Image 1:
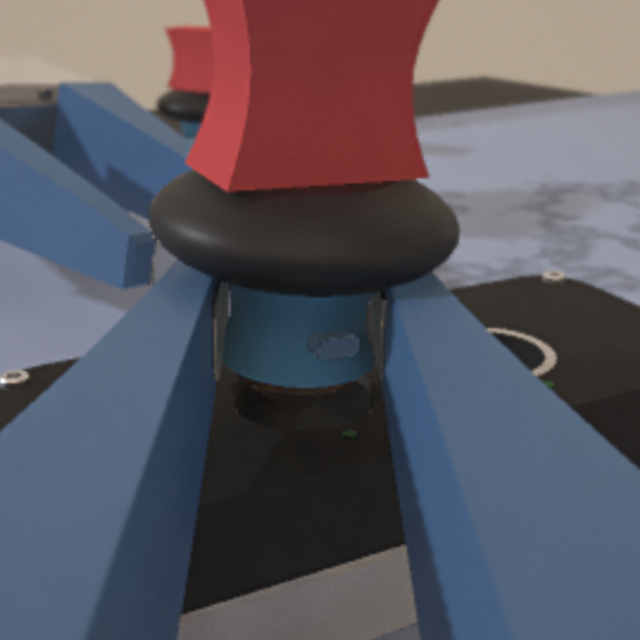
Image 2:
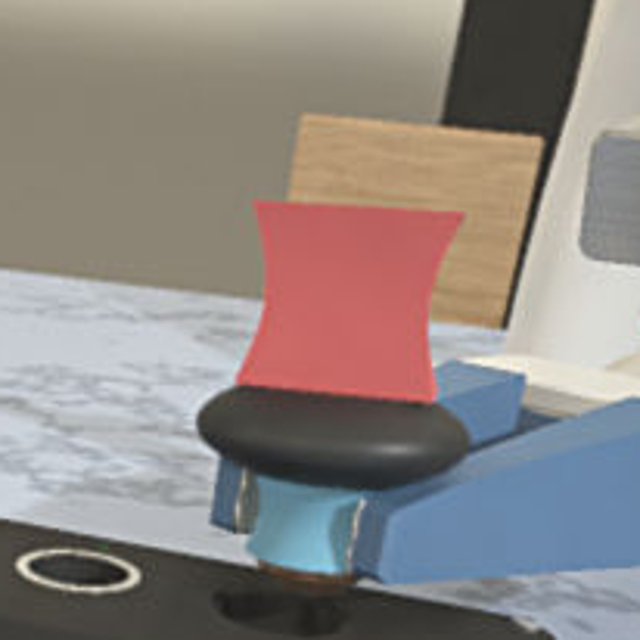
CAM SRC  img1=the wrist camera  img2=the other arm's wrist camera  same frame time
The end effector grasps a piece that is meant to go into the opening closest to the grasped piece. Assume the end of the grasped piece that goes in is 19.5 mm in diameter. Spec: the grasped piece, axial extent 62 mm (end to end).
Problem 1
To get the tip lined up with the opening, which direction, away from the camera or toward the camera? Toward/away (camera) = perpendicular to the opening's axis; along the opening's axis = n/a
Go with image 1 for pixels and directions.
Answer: away
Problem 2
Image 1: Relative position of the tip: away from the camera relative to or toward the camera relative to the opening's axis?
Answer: toward
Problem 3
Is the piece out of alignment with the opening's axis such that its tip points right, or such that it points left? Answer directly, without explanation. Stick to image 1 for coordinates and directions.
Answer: left
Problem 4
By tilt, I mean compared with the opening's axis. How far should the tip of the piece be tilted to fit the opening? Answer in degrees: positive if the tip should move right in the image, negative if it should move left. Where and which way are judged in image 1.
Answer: +3°
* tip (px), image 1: [293, 386]
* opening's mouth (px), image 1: [304, 394]
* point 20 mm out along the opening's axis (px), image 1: [304, 276]
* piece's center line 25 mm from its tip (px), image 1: [303, 231]
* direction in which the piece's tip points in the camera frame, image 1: [-0.06, 0.96, 0.27]
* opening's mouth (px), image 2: [280, 610]
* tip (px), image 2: [310, 586]
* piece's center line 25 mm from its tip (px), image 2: [329, 442]
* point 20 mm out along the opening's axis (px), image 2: [299, 498]
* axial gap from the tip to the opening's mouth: 4.0 mm
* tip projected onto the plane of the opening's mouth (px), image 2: [306, 607]
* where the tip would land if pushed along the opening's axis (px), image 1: [293, 410]
